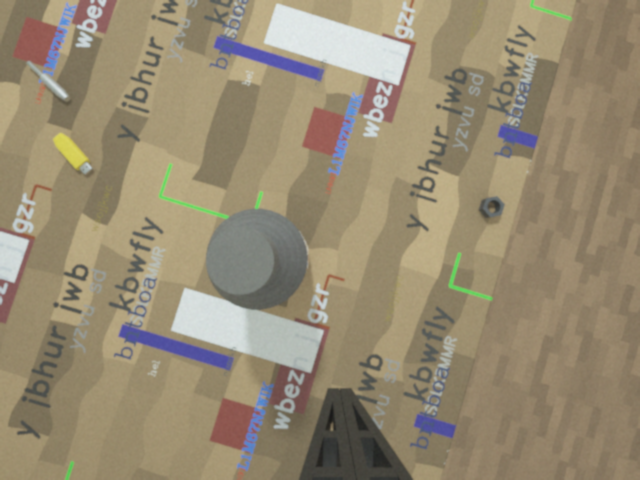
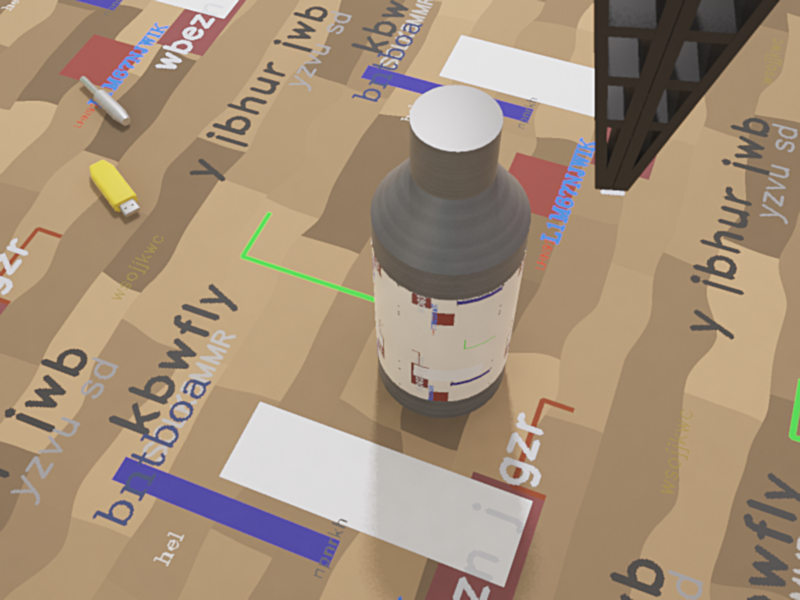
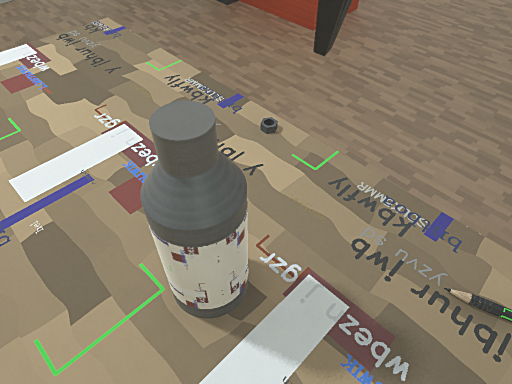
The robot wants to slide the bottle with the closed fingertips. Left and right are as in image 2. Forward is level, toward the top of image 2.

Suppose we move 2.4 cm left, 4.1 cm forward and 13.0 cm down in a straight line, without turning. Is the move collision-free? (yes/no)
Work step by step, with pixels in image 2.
Path of the gripper's tip: (611, 182) to (474, 327)
Height above the table: 16.8 cm to 3.8 cm
After 8.0 cm, a finger hits the bottle at (503, 261).
Answer: no
